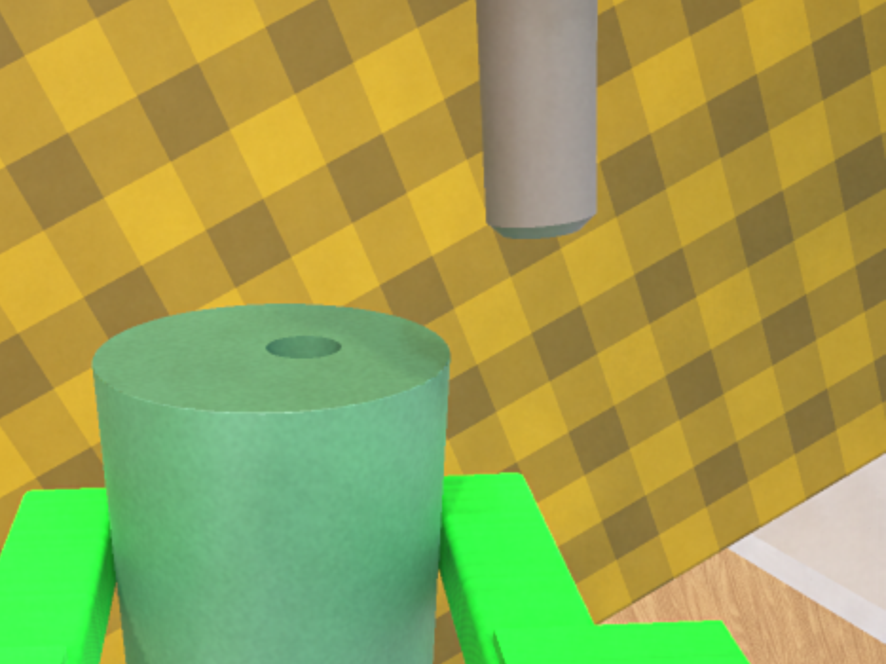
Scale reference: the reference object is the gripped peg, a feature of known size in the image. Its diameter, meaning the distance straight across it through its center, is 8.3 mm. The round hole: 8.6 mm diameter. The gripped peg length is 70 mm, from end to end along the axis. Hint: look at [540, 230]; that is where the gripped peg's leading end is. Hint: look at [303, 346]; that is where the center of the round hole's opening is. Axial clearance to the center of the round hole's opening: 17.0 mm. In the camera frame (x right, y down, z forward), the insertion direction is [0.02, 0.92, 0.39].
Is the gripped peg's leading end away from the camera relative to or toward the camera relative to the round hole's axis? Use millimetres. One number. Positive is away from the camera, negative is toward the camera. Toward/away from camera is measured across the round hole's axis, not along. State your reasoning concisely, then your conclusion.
Tip at [540, 230], round hole at [303, 346]
Gap along the axis ≈ 17.0 mm
Pushed straight in, it lands at [521, 429]
Its miss has a component of 76.3 px toward the camera
Scale that way ≈ 3.36 px/mm
Offset = 76.3 / 3.36 = 22.7 mm
Answer: -22.7
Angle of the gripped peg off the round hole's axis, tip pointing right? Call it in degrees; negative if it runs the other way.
7
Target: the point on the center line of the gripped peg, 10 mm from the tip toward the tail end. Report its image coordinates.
[537, 95]
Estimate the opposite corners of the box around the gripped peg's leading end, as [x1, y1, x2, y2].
[501, 222, 581, 239]
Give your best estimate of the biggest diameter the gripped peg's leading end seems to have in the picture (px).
80 px
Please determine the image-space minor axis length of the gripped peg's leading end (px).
15 px
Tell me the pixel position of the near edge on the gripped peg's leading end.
[546, 238]
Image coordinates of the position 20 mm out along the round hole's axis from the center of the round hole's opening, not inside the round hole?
[301, 163]
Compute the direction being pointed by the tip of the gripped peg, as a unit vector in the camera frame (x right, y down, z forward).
[0.14, 0.91, 0.38]
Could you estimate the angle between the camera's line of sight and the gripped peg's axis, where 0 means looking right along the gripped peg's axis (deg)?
79°
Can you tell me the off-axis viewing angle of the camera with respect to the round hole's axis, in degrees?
73°
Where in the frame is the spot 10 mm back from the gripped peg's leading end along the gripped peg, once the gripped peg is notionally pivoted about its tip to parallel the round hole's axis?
[553, 94]
